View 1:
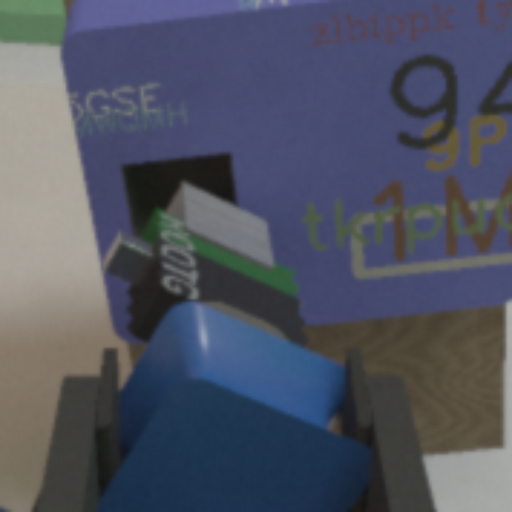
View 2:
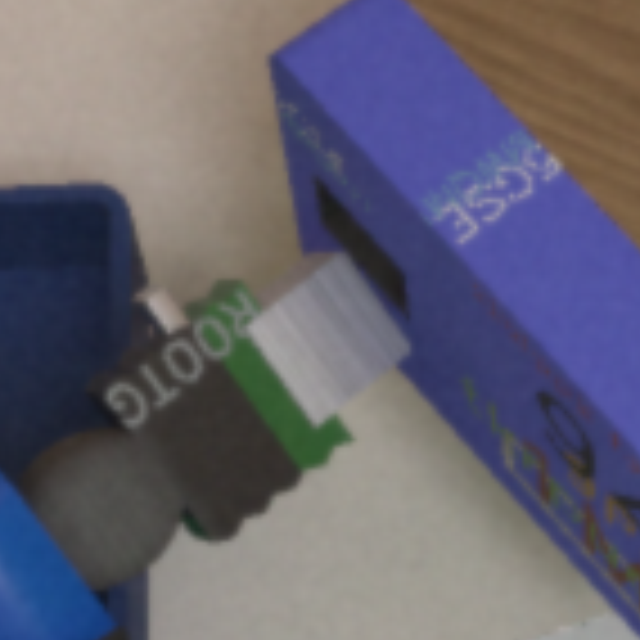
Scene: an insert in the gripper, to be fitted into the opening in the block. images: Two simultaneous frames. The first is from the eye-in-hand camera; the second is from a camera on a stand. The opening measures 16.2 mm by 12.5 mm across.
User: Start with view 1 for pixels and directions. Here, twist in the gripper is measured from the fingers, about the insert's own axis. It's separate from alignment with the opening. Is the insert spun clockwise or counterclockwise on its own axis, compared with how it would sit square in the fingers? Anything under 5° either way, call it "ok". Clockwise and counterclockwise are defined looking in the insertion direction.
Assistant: clockwise
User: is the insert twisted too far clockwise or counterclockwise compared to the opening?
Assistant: clockwise
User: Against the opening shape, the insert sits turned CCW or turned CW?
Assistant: CW
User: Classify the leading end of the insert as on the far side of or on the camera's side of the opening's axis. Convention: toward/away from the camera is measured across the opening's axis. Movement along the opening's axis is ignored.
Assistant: far side
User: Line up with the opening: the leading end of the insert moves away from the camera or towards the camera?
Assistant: towards
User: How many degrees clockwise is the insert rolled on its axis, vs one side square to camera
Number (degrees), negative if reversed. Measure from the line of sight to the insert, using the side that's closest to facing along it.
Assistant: 33
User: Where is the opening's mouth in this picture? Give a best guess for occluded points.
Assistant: x=181, y=197
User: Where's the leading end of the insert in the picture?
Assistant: x=208, y=227
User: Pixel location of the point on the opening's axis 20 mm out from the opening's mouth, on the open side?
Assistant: x=180, y=263
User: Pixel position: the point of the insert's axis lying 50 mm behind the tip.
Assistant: x=227, y=425
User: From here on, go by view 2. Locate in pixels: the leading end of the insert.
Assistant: x=364, y=298
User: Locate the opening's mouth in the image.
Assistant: x=361, y=247
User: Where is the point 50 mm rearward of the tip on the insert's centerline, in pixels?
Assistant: x=21, y=567
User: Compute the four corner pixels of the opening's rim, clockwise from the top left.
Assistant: x=314, y=174, x=402, y=271, x=408, y=319, x=322, y=224
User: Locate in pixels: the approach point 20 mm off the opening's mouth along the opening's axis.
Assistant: x=222, y=348
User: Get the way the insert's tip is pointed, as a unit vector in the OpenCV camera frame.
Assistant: [0.74, -0.61, 0.29]
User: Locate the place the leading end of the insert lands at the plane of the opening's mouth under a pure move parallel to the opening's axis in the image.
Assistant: x=383, y=285
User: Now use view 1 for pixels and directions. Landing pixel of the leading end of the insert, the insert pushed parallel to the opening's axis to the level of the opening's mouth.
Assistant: x=208, y=218
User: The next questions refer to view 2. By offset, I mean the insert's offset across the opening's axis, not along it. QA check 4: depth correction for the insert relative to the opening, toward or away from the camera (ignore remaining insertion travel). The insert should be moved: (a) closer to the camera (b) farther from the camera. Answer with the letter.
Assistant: a
